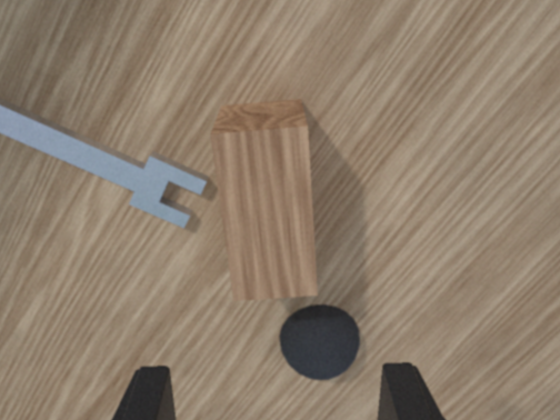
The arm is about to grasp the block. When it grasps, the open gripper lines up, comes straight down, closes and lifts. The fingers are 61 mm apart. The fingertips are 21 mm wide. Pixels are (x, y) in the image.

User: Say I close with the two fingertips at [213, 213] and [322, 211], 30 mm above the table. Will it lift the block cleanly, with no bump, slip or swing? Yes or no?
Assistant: Yes
